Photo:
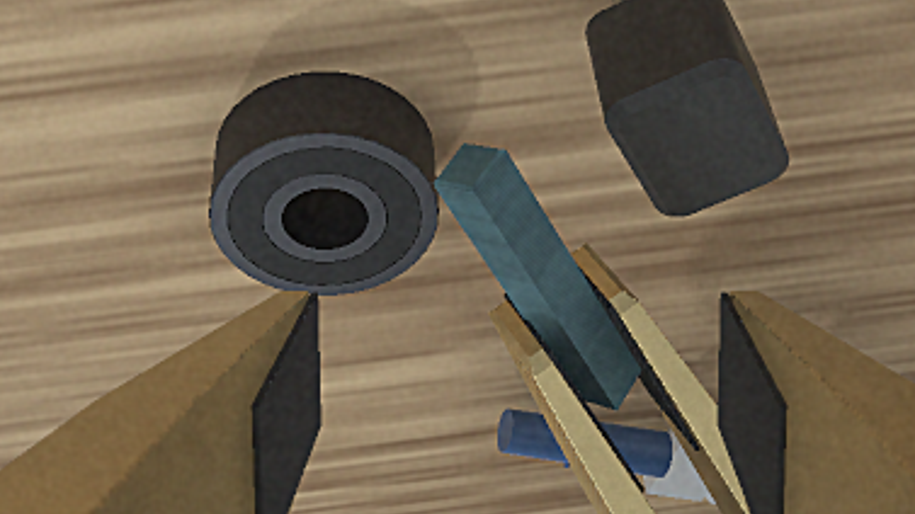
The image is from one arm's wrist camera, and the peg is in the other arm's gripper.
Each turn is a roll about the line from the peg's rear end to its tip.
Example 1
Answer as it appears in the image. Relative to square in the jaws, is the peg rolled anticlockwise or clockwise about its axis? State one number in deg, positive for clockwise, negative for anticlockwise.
-28.4
